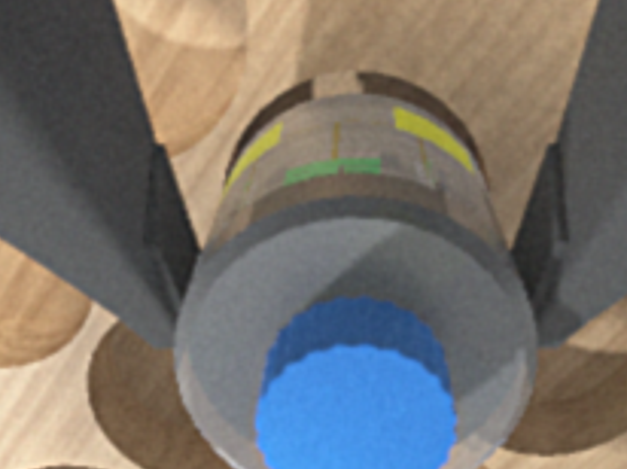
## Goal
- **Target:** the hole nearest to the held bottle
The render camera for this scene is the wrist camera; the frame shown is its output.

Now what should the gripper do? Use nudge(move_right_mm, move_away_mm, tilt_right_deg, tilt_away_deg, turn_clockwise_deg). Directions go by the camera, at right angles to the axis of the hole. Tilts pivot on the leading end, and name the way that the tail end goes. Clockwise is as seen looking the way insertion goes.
nudge(0.0, -0.5, 0, 0, 0)
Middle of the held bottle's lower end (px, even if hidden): (356, 228)
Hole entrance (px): (356, 210)
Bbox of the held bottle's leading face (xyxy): [234, 102, 477, 334]
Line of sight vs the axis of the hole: 21°
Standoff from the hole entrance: 7.1 mm
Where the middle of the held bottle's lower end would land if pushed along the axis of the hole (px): (356, 213)
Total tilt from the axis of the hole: 0°
